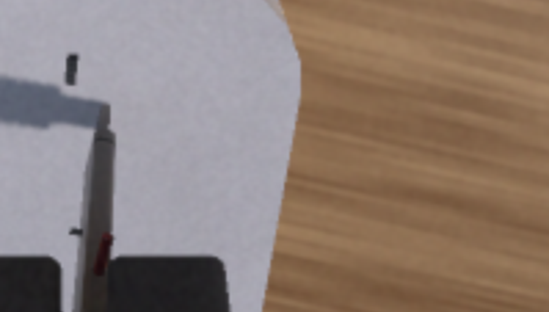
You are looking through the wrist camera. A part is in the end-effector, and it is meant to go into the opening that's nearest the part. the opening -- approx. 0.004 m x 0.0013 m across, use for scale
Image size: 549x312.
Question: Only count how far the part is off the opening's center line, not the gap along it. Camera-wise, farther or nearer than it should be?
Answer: Farther
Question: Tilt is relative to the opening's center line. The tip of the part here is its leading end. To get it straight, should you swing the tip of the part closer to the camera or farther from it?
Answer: closer
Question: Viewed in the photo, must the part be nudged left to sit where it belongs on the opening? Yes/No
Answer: Yes
